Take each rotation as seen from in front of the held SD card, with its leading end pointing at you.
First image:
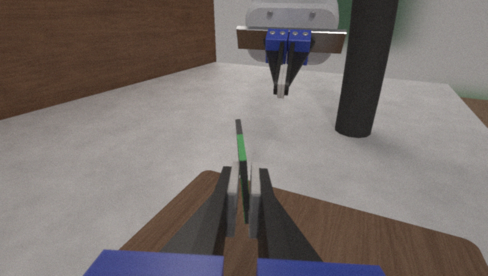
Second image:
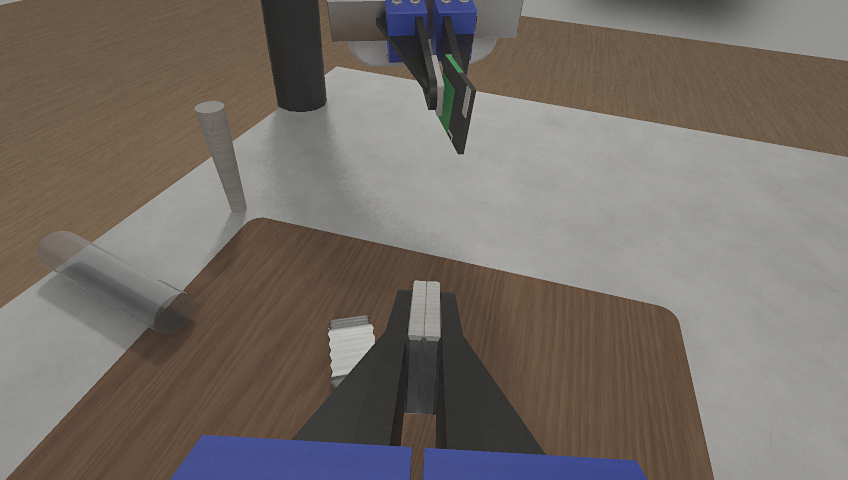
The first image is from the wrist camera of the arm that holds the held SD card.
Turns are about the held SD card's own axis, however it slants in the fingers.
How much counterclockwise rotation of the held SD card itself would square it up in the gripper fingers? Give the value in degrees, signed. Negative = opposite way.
6
